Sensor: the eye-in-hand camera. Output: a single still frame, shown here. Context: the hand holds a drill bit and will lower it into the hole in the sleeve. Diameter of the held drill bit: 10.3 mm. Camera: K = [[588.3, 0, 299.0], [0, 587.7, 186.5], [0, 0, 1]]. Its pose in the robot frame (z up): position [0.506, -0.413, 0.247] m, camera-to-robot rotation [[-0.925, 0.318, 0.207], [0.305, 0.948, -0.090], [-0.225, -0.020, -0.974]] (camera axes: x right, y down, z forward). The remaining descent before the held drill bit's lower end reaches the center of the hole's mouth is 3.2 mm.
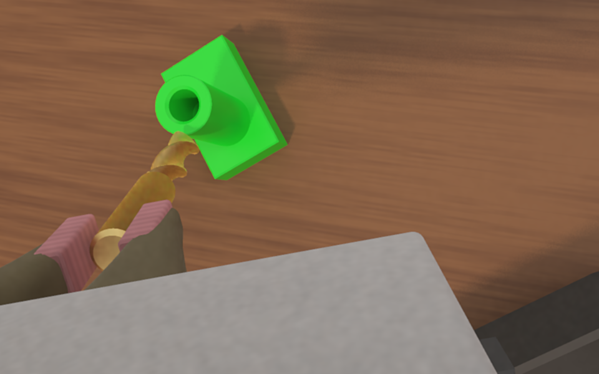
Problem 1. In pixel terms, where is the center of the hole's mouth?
[182, 104]
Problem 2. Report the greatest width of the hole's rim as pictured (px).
33
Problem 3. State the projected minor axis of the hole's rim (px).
30
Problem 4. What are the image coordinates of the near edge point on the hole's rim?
[197, 109]
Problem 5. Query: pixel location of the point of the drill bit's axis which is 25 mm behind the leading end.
[172, 163]
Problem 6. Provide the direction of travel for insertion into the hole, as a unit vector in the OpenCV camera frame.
[0.22, 0.02, 0.97]
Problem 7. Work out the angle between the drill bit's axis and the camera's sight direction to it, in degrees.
17
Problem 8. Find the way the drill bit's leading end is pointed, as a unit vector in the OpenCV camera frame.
[-0.02, -0.32, 0.95]
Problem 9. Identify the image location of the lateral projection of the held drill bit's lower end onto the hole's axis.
[178, 103]
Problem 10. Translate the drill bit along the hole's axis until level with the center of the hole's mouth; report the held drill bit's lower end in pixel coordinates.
[190, 143]
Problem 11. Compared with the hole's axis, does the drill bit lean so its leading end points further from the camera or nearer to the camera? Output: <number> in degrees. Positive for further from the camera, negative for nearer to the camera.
19
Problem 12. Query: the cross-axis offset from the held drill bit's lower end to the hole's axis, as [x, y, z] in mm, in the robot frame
[-1.5, -13.7, 0.0]
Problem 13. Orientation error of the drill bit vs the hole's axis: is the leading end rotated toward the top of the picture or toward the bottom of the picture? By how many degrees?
15° up
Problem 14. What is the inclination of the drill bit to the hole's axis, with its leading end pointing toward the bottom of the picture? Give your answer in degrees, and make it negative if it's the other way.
-15
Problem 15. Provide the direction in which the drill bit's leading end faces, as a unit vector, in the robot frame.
[0.11, -0.40, -0.91]
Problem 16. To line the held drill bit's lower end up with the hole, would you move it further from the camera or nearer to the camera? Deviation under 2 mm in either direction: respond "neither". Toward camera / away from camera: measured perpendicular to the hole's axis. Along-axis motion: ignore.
further
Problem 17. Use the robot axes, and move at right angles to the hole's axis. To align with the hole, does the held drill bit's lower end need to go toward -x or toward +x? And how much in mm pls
2 mm -x
